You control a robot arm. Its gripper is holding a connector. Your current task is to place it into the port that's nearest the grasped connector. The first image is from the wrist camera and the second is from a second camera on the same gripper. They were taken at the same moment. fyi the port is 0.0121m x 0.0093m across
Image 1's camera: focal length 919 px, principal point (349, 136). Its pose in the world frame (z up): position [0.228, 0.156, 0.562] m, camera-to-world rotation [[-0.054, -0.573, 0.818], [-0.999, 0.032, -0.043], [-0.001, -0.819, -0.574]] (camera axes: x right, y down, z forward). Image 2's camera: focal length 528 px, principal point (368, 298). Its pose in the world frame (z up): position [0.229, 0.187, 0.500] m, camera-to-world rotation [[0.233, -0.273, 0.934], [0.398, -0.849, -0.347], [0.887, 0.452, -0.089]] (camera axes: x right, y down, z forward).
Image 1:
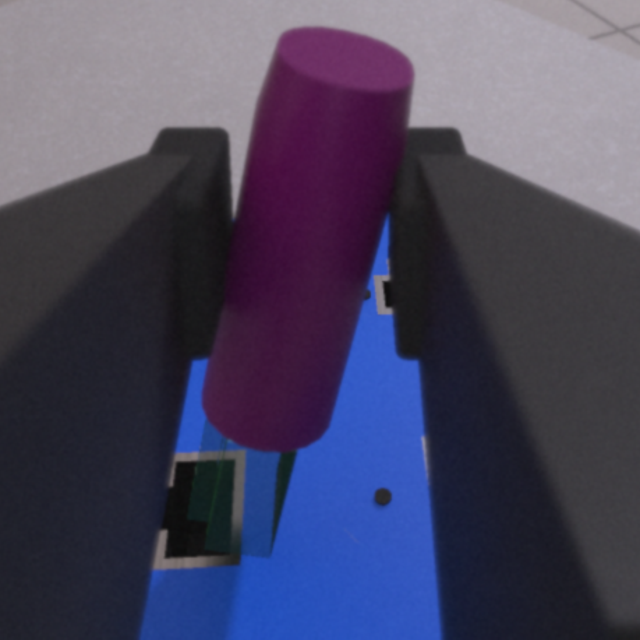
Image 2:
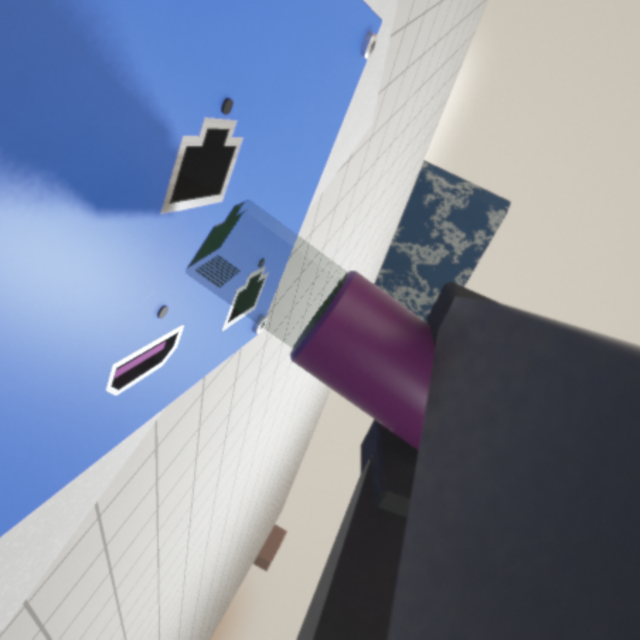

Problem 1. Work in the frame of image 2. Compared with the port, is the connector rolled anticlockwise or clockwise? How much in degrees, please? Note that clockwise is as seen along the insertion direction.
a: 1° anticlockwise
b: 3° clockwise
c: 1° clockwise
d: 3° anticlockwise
b

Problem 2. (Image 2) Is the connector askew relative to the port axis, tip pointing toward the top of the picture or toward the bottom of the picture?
Up

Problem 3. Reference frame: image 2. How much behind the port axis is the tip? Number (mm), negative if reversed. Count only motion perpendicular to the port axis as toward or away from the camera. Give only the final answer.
-2.7

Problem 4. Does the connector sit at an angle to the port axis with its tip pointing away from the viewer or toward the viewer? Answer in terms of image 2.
Toward
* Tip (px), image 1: (242, 508)
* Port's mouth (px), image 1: (201, 506)
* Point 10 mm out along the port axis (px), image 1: (192, 451)
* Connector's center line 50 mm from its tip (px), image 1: (341, 76)
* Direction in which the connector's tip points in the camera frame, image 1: [-0.21, 0.88, 0.43]
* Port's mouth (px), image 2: (204, 172)
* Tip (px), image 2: (217, 238)
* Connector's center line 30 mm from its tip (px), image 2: (417, 381)
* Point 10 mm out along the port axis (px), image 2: (275, 207)
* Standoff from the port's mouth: 6.3 mm
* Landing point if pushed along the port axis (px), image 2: (172, 215)
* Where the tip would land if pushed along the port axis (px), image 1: (246, 542)
